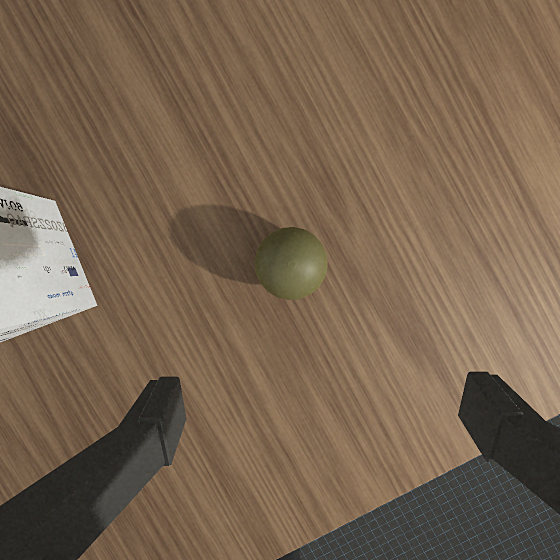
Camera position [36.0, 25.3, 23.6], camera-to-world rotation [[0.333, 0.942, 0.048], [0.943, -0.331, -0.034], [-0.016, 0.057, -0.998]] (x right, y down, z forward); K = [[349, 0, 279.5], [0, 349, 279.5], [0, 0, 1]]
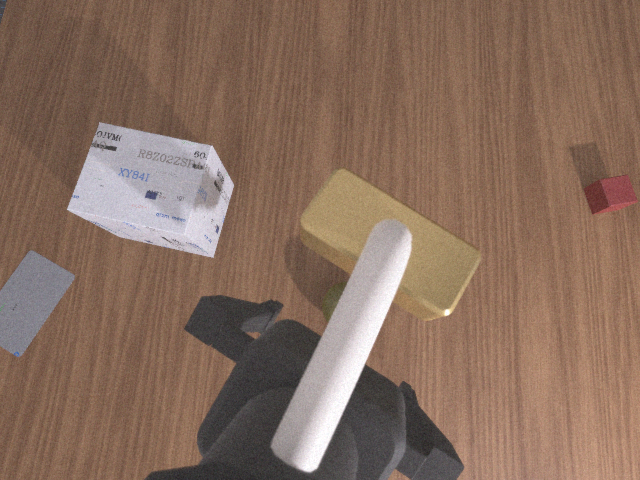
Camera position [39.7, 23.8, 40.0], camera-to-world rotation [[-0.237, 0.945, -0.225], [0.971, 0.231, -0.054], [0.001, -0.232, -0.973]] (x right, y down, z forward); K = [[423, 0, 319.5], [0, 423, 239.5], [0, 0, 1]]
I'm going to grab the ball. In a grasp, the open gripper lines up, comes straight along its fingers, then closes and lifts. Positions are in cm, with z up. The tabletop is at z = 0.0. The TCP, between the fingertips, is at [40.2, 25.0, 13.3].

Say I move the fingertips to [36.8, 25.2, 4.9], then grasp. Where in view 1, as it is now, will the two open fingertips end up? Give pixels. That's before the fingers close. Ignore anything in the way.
[212, 276] and [368, 273]

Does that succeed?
No
